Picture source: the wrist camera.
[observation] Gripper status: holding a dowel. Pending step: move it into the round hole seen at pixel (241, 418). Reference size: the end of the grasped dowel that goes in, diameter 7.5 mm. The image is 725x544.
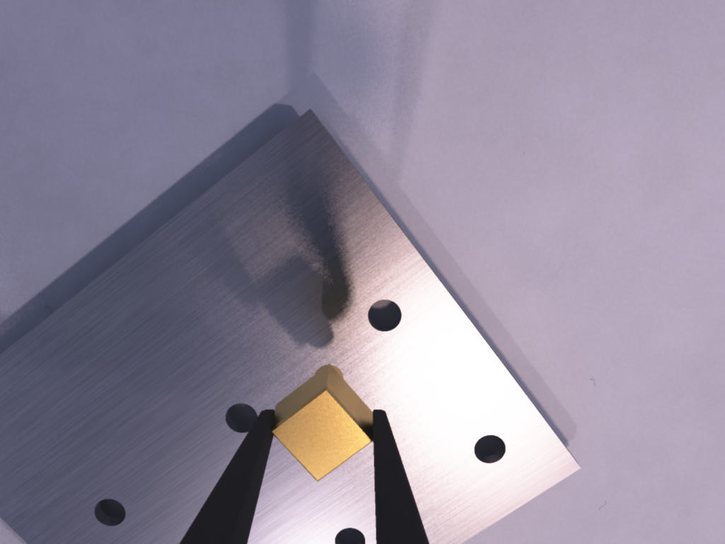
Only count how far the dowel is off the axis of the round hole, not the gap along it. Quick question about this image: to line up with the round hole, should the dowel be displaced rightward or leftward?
It should be displaced leftward.
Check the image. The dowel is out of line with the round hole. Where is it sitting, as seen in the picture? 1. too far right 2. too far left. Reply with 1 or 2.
1
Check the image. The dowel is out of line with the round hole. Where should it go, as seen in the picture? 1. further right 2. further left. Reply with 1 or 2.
2
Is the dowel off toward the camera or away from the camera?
toward the camera
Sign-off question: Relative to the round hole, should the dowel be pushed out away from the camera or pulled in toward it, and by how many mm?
Out away from the camera, 24.8 mm
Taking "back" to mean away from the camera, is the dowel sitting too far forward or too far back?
too far forward
